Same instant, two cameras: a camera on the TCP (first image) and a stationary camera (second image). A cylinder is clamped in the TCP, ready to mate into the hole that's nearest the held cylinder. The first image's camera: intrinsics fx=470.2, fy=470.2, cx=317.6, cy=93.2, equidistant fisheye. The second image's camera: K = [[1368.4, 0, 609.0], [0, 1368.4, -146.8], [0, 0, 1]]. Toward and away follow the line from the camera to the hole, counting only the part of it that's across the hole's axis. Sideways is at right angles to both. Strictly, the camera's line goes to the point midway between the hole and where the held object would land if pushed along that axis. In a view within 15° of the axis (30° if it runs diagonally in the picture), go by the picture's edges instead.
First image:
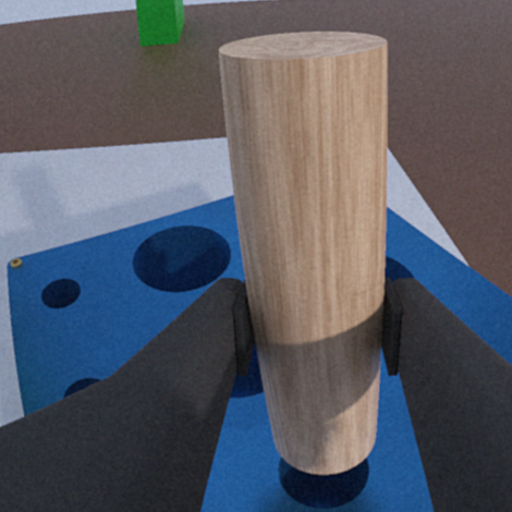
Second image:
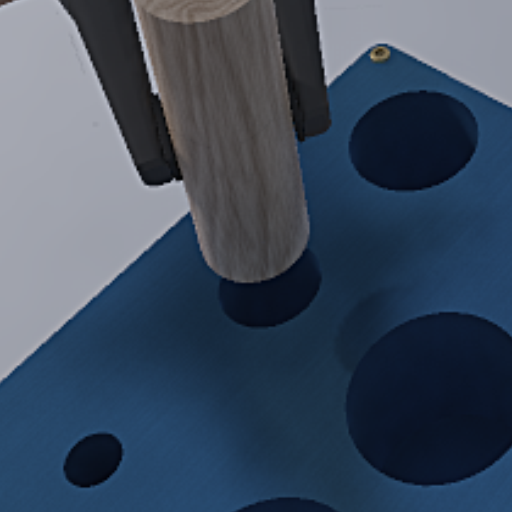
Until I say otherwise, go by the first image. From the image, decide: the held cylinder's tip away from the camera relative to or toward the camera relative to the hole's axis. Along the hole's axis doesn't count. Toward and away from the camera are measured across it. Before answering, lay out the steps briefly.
The first image: tip at (324, 433), hole at (323, 469)
The second image: tip at (255, 233), hole at (270, 282)
Let g be the gap along the axis, d the offset away from the first image's camera, and s the offset to the right in the first image
s ≈ 0.0 mm
In the first image it looks 10.4 mm out along the axis: 0.37 g + 0.93 d = 10.4
In the second image it looks 12.6 mm out along the axis: 0.61 g - 0.79 d + 0.05 s = 12.6
Solving: g = 23.2 mm, d = 2.0 mm
So: away
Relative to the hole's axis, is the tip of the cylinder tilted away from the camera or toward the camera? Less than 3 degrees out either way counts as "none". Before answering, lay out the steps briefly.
If it were straight, the cylinder would be seen about 26° from end-on
It's seen about 34° from end-on
Its rear end leans 34 - 26 = 8° away from the camera, so its tip points toward the camera
So: toward
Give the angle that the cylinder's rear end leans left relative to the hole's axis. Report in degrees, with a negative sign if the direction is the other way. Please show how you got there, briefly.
Tip at (324, 433)
50 mm back along its center line: (316, 297)
If it were straight, that would be at (327, 320)
The difference has a component of 12.2 px left
At about 5.15 px/mm, that's 12.2 / 5.15 = 2.4 mm
Its rear end leans asin(2.4 / 50) = 3° that way, so its tip points right
So: 3
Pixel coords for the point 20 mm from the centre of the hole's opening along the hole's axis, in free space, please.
(324, 444)
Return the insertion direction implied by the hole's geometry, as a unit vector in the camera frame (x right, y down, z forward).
[0.00, 0.92, 0.38]
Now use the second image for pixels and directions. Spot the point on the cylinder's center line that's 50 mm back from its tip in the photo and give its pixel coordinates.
(230, 117)
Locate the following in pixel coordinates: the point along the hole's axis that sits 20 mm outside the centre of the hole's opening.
(256, 236)
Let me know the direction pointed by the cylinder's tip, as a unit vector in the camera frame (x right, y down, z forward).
[-0.06, 0.72, 0.69]
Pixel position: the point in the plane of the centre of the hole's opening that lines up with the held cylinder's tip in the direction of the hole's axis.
(271, 288)
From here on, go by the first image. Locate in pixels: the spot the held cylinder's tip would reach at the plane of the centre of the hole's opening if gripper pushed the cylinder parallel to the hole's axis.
(323, 464)
